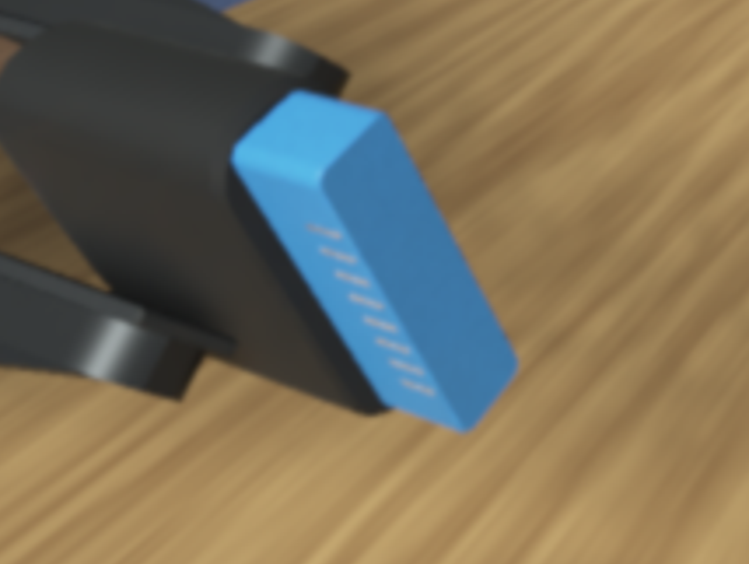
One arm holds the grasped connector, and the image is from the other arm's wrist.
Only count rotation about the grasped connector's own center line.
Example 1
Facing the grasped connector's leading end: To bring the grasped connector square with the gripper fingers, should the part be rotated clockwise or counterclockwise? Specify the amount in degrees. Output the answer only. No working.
counterclockwise, 24.8°
